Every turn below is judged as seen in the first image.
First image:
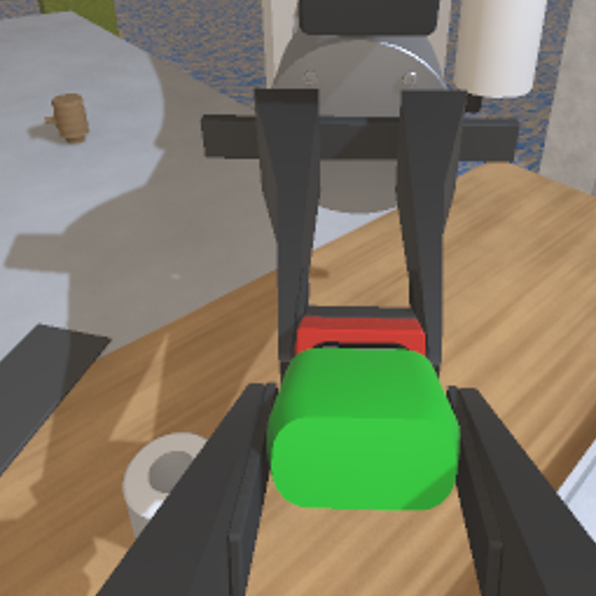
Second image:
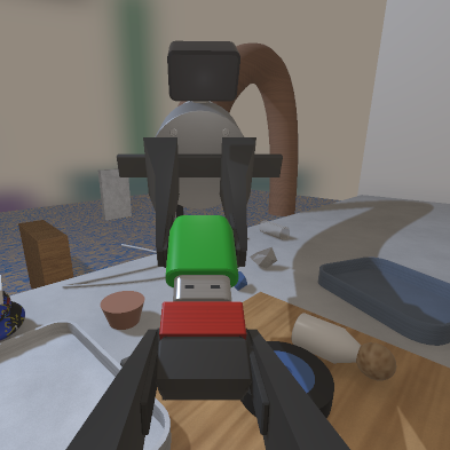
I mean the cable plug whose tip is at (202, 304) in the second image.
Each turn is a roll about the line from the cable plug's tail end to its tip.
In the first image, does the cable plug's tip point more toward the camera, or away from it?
Away
